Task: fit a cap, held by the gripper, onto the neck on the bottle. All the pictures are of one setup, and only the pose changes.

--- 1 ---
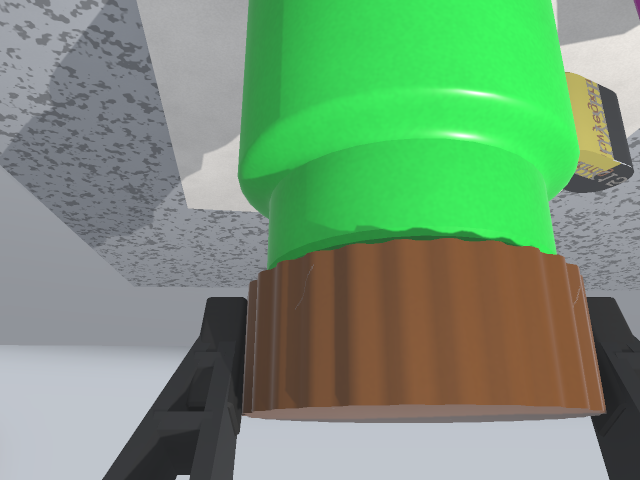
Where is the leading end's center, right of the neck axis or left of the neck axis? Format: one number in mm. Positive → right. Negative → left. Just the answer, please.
0.0

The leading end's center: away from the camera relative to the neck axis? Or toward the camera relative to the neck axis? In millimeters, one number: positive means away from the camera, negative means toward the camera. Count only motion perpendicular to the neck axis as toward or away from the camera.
0.0

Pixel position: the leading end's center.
(407,294)

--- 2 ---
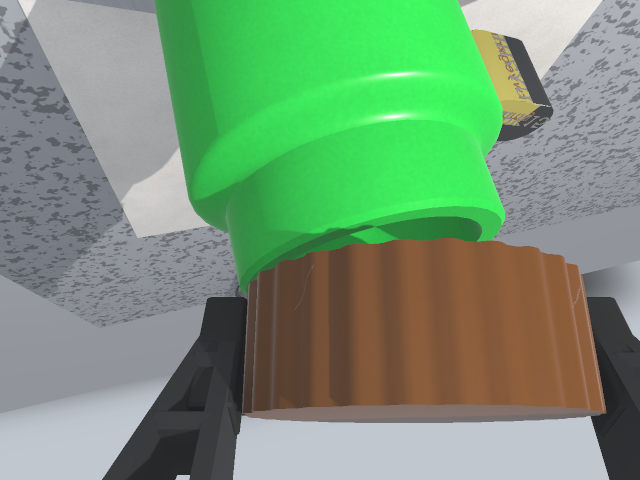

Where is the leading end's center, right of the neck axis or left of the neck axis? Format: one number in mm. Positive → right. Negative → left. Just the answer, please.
4.4

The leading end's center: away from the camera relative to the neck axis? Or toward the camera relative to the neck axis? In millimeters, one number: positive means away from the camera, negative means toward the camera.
-2.2

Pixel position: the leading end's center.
(407,294)

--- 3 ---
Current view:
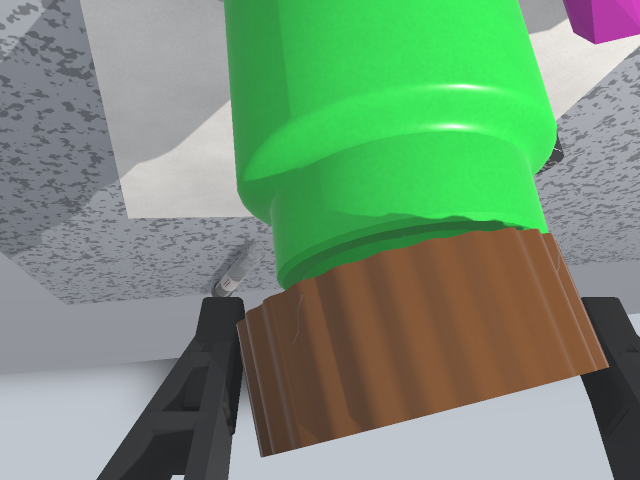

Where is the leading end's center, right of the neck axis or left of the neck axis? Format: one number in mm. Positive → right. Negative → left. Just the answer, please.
-3.7

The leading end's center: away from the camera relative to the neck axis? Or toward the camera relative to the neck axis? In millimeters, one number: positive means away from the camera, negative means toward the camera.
-5.0

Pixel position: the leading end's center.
(393,295)

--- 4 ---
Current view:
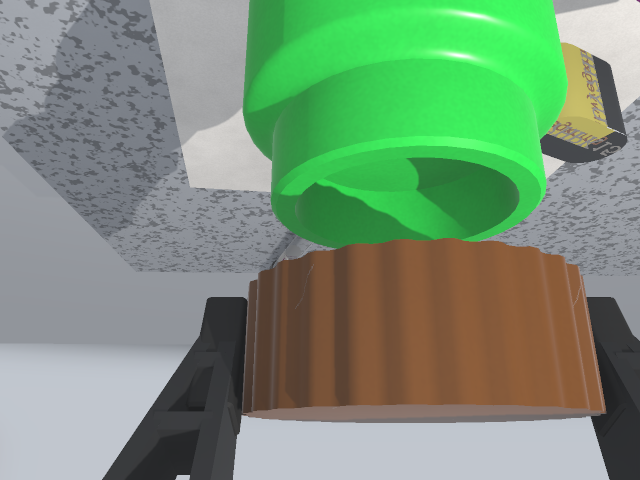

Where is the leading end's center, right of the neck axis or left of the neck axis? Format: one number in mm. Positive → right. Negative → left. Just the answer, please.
-0.2

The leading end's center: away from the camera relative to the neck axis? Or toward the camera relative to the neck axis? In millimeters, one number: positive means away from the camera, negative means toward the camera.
0.1

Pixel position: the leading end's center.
(408,294)

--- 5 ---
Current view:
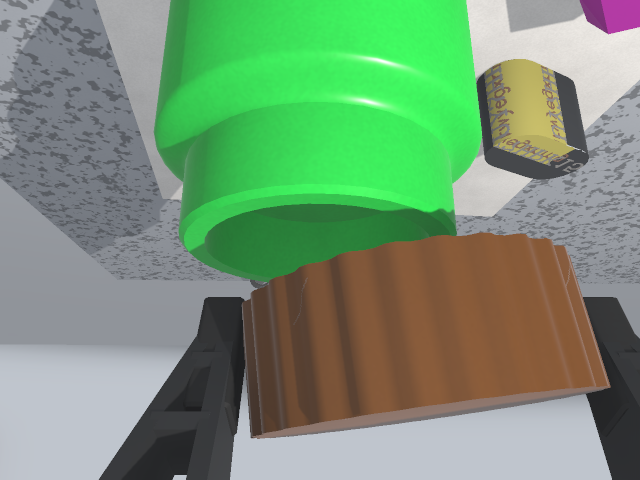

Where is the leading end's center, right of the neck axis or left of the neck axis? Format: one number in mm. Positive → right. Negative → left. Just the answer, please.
14.9

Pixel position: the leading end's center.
(400,294)

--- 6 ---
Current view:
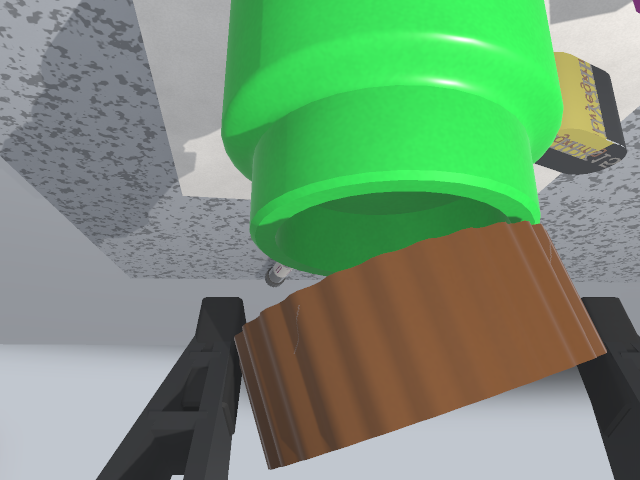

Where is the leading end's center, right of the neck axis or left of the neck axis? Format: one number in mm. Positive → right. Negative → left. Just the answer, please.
-0.8

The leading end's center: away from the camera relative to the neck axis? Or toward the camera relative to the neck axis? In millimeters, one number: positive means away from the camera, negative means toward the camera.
3.1

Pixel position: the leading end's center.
(388,295)

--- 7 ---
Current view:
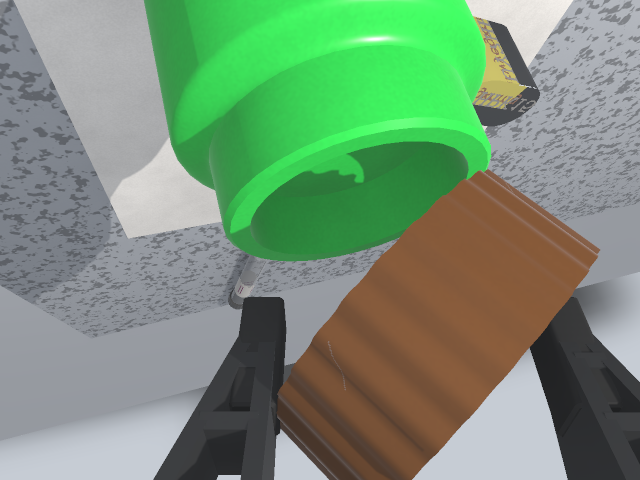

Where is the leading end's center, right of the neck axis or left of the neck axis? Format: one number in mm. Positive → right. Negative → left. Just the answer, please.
-0.6

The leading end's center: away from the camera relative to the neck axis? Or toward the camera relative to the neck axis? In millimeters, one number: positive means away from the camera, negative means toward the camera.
2.9

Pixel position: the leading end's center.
(386,299)

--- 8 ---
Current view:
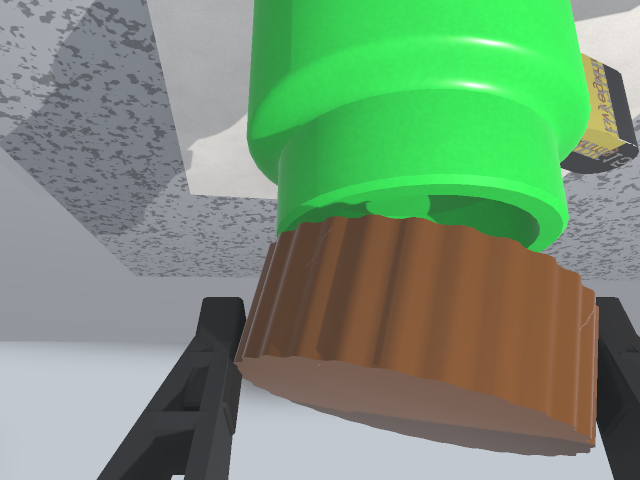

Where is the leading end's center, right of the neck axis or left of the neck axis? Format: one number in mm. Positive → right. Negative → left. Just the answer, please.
0.1

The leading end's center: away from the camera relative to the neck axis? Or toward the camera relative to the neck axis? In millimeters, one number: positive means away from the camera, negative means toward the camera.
3.0

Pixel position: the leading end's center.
(420,294)
